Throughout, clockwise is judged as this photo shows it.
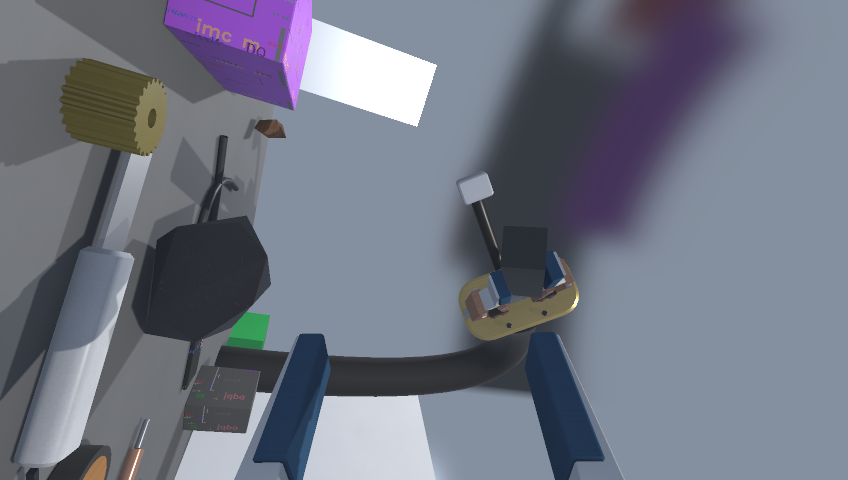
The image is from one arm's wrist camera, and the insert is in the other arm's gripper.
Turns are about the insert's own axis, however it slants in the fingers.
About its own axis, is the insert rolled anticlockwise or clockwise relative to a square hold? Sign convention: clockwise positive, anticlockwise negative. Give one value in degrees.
26
